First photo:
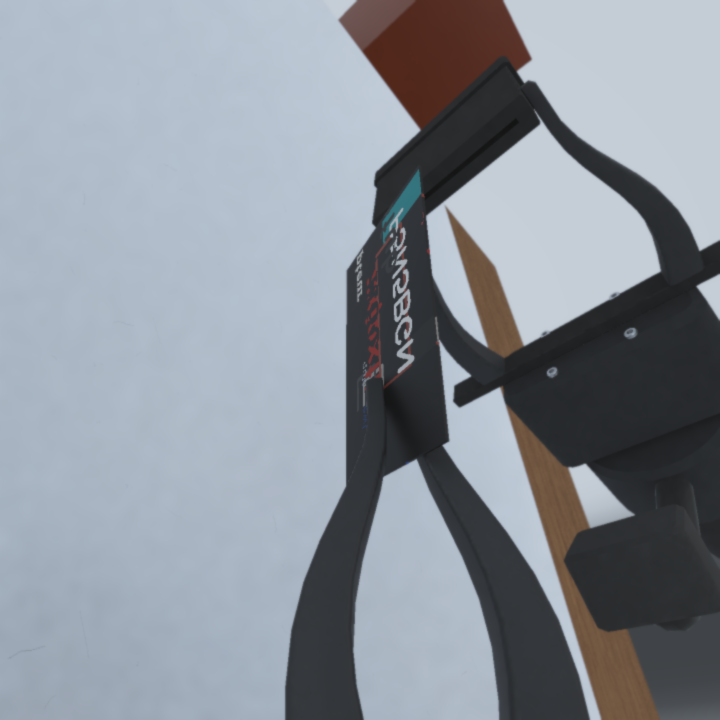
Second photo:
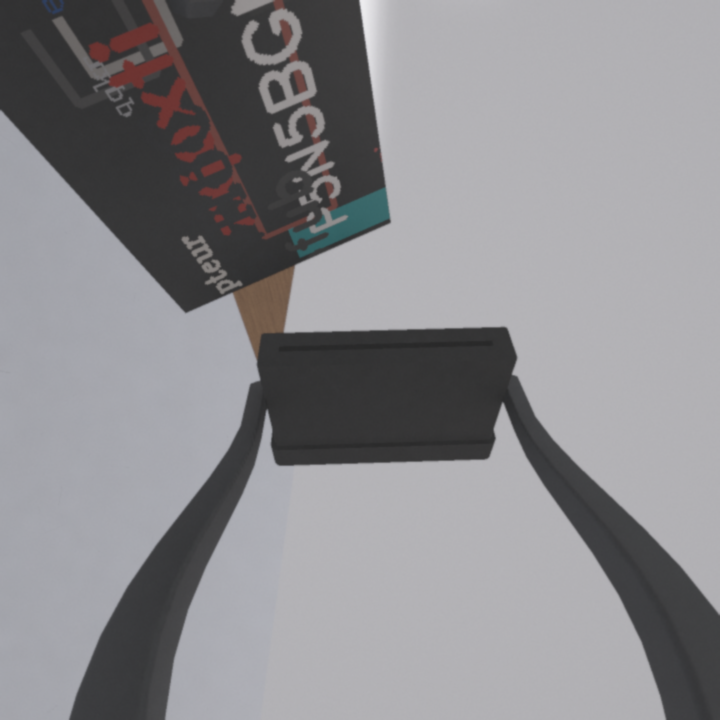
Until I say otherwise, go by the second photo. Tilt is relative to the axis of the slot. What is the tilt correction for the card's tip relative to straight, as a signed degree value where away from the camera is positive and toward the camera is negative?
-16°
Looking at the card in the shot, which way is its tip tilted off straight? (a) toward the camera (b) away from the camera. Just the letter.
b
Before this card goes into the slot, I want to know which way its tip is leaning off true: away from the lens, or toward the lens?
Away from the lens
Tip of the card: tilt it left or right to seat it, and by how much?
Left by 9°
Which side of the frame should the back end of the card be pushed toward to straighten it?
Right
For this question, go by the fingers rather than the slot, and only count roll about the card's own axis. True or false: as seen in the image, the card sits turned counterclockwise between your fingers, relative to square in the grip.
False
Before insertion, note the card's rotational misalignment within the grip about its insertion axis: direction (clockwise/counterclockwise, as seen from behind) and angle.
Clockwise, 26°
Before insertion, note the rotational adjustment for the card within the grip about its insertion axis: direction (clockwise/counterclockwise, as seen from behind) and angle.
Counterclockwise, 26°
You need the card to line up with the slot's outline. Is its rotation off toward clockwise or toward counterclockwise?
It's off toward counterclockwise.
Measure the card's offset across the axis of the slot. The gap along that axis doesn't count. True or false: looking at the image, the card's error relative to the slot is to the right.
False
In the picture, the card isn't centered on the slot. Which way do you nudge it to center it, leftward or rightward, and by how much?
Rightward, 23.1 mm
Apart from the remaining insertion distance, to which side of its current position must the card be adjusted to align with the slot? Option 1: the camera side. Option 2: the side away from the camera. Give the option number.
1
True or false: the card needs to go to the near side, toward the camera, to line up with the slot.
True
